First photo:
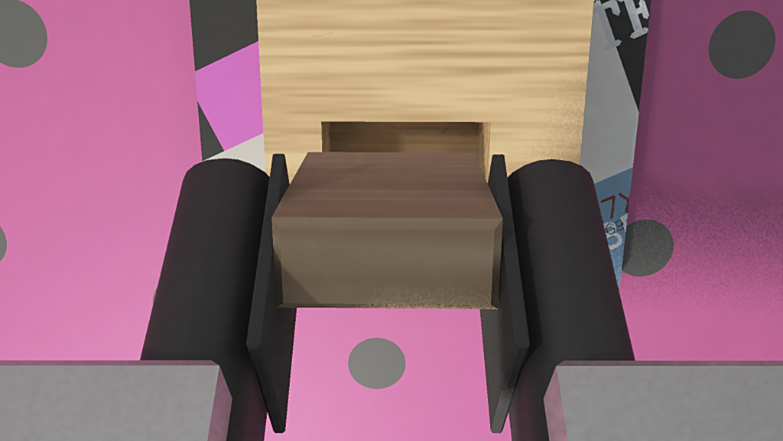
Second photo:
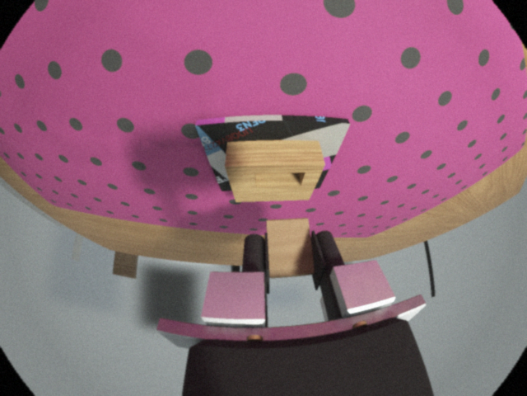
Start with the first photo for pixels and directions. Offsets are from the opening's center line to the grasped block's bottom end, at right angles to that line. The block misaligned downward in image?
No
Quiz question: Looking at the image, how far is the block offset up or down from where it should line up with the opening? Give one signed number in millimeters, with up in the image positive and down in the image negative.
+3.5 mm
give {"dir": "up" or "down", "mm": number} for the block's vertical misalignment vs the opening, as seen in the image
{"dir": "up", "mm": 3.5}
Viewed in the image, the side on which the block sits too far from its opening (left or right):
Left
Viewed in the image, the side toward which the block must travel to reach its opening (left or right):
Right
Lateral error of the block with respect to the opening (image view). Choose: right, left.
Left
